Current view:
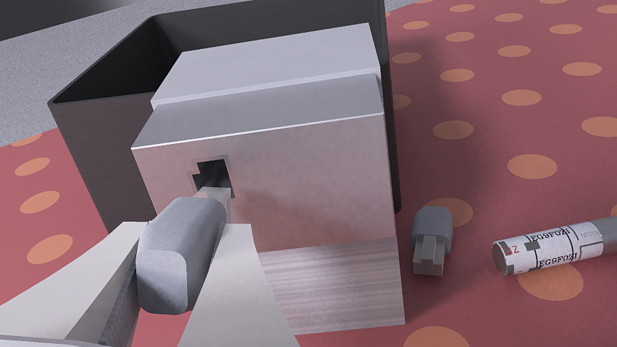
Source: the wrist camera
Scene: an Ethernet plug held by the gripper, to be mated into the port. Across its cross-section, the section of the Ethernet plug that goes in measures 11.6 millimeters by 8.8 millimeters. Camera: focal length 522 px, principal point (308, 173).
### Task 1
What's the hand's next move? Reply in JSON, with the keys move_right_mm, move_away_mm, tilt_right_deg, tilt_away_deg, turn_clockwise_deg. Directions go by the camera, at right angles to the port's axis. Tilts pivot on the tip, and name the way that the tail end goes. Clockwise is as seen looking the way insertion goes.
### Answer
{"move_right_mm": -2.3, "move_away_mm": 0.4, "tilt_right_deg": 9, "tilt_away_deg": 15, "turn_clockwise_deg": -10}
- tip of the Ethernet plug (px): (217, 210)
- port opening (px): (216, 180)
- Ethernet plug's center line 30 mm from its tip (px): (175, 265)
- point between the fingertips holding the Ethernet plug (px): (190, 236)
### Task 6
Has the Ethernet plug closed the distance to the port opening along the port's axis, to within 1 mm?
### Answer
no
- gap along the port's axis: 12.4 mm
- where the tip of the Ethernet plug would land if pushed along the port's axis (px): (225, 181)
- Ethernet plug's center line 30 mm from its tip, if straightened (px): (191, 305)
